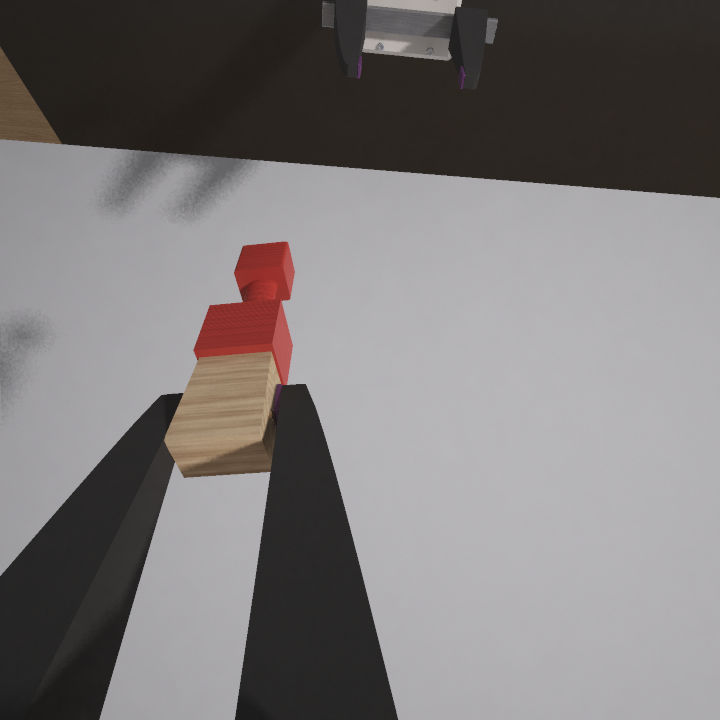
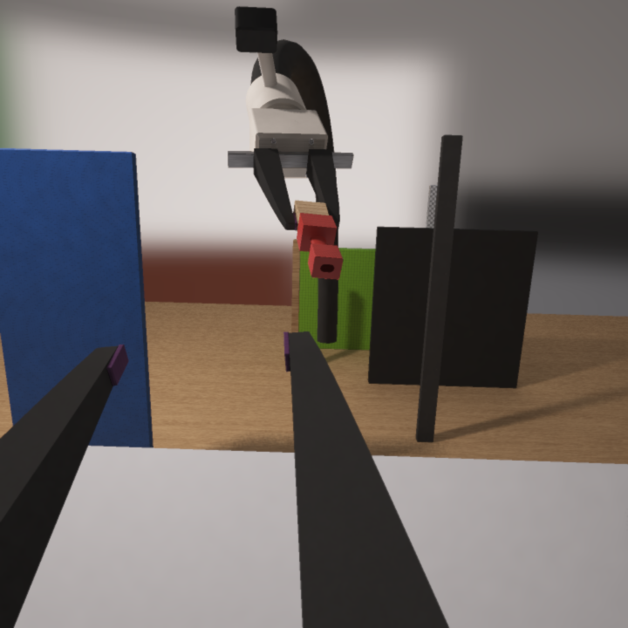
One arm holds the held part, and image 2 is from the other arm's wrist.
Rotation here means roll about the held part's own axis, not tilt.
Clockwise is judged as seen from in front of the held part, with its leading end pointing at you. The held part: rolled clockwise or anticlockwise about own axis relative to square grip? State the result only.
clockwise
